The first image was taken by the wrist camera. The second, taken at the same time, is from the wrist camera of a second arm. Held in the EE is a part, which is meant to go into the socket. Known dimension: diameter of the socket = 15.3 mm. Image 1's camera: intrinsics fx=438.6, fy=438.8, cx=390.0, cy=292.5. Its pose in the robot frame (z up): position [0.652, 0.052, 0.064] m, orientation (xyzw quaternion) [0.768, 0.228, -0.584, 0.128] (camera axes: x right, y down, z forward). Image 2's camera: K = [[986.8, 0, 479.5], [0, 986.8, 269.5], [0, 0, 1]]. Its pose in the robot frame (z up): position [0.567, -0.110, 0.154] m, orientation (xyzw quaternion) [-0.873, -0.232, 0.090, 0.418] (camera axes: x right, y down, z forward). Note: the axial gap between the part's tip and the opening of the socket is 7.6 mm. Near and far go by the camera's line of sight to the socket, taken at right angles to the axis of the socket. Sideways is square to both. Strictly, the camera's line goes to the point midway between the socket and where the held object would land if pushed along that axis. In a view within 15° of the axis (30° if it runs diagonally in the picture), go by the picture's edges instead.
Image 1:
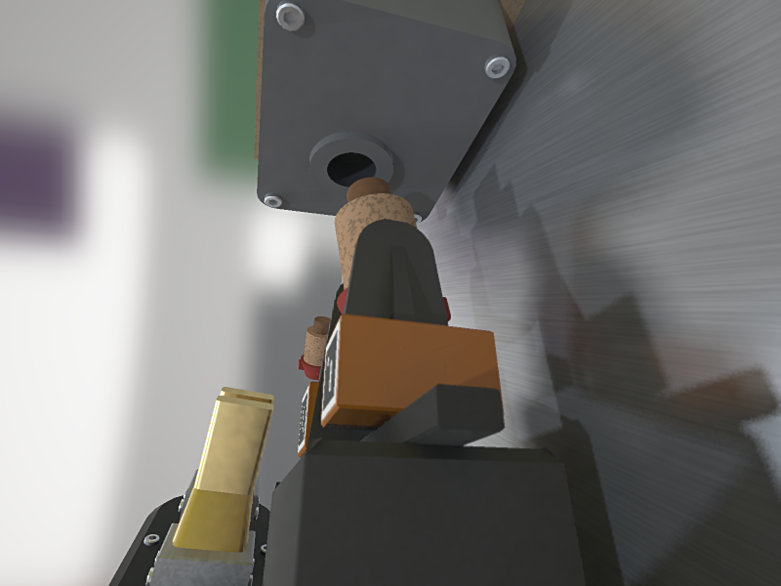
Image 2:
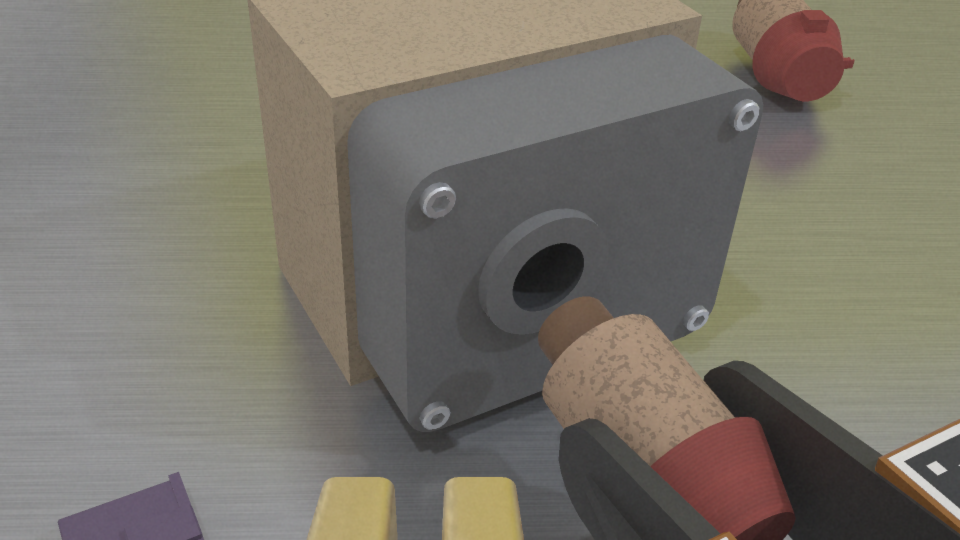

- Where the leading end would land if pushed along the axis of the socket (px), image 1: [367, 172]
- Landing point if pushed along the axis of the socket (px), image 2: [547, 298]
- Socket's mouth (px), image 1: [351, 170]
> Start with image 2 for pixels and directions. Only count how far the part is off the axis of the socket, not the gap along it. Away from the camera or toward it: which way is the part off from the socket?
away
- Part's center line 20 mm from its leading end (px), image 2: [631, 404]
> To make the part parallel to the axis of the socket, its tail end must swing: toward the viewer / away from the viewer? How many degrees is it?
Toward, 5°
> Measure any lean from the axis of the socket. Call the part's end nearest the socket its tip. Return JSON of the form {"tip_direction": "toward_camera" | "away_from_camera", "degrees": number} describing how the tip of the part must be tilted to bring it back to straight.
{"tip_direction": "away_from_camera", "degrees": 5}
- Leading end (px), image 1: [368, 191]
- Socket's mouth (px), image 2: [548, 277]
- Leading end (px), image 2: [569, 323]
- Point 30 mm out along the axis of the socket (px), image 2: [645, 384]
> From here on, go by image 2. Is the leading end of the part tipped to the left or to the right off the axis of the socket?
Right
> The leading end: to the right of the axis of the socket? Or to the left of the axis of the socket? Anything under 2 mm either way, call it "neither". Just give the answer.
Left
